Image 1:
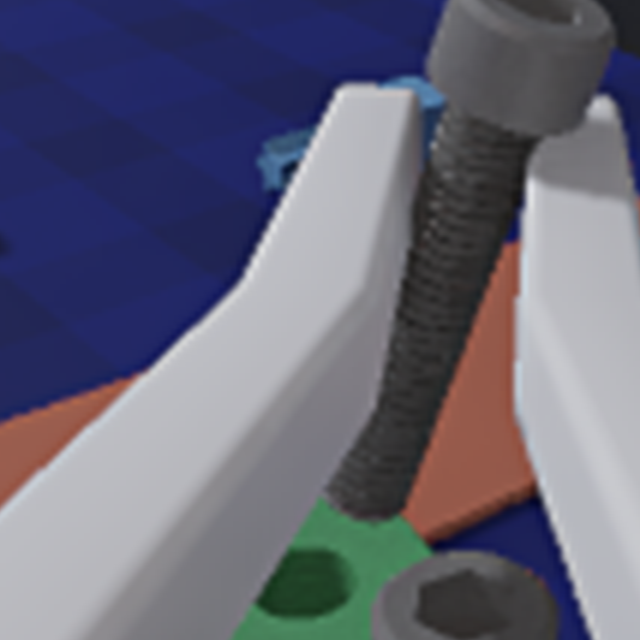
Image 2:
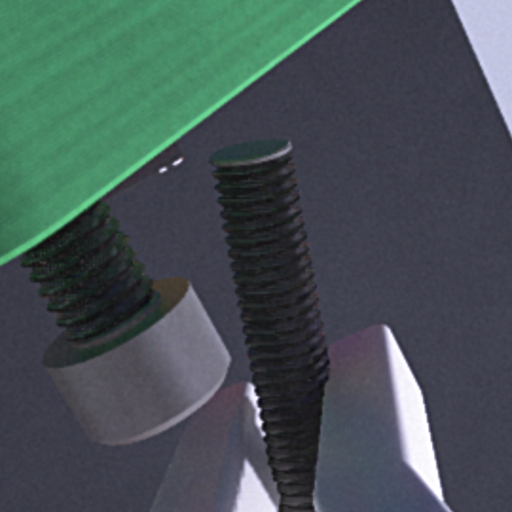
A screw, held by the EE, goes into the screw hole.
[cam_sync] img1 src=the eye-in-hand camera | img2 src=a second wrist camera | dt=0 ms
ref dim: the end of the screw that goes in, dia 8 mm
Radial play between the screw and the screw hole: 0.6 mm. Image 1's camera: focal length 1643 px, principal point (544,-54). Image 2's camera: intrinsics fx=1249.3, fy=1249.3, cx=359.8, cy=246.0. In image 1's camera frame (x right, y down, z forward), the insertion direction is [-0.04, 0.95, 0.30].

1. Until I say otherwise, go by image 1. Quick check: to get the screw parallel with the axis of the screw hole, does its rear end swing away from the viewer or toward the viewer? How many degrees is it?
away, 6°
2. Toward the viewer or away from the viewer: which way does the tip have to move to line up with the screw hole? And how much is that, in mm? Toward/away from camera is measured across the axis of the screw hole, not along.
away, 1 mm
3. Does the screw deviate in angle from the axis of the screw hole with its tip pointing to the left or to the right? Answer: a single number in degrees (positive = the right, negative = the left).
-15
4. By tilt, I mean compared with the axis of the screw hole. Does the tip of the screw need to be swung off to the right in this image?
Yes.
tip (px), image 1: (361,490)
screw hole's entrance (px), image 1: (303,582)
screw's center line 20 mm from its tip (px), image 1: (432,294)
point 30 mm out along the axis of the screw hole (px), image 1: (301,263)
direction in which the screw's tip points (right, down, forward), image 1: [-0.31, 0.88, 0.35]
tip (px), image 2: (249,148)
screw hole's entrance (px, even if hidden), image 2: (250,36)
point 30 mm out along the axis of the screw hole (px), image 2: (390,316)
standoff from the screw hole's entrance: 9 mm
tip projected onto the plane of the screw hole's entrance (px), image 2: (203,59)
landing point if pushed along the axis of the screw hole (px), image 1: (360,584)
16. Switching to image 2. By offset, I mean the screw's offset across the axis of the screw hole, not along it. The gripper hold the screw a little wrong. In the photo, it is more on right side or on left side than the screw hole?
Left side
